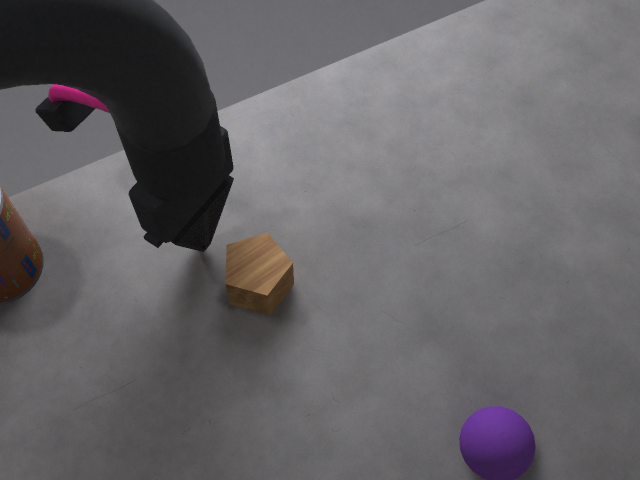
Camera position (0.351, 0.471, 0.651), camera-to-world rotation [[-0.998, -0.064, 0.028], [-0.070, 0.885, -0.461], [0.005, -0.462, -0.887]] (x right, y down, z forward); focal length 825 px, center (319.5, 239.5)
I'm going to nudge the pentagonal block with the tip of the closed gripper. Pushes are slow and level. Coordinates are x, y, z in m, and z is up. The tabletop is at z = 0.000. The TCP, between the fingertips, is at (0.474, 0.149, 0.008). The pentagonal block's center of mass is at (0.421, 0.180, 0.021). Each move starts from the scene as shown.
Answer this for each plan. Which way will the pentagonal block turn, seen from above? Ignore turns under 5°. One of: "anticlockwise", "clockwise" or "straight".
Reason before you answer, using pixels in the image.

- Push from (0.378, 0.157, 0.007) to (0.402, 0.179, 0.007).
Center of mass: (257, 274)
Path: (310, 260) to (280, 281)
Looking along the push, its line passes 0.012 m left of the center of mass.
Pushing on the left turns it clockwise.
Answer: clockwise

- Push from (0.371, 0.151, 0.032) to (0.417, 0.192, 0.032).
Center of mass: (257, 274)
Path: (319, 241) to (259, 282)
Looking along the push, its line passes 0.011 m left of the center of mass.
Pushing on the left turns it clockwise.
Answer: clockwise

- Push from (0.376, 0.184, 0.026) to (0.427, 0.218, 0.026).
Center of mass: (257, 274)
Path: (309, 279) to (244, 312)
Looking along the push, its line passes 0.028 m left of the center of mass.
Pushing on the left turns it clockwise.
Answer: clockwise

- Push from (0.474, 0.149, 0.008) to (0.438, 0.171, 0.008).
Center of mass: (257, 274)
Path: (201, 244) to (240, 269)
The line of the push goes through the center of mass.
That leaves almost no lever to turn it.
Answer: straight

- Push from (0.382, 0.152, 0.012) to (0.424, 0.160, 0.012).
Center of mass: (257, 274)
Path: (306, 251) to (256, 256)
Looking along the push, its line passes 0.021 m right of the center of mass.
Pushing on the right turns it counterclockwise.
Answer: anticlockwise
